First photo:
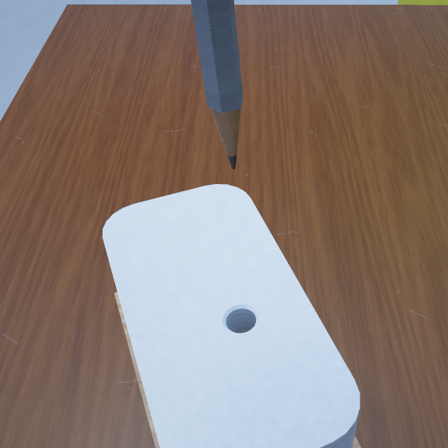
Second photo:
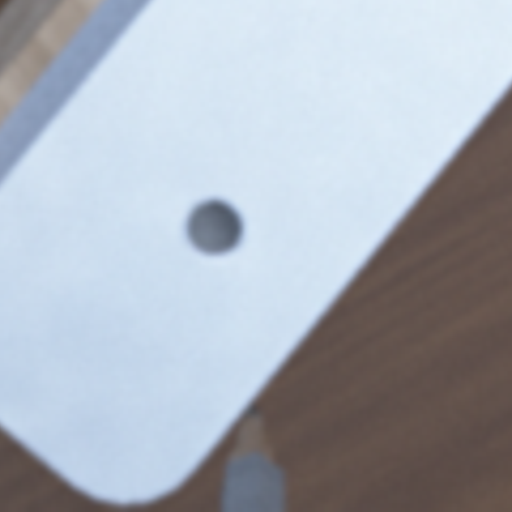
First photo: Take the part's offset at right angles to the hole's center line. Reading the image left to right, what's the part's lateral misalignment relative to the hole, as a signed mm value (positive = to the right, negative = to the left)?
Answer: +3.2 mm

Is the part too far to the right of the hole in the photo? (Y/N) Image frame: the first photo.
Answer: Y

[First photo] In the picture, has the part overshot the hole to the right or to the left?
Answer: It has overshot to the right.

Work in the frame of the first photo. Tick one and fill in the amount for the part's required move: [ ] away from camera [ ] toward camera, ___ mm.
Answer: Toward camera, 4.8 mm
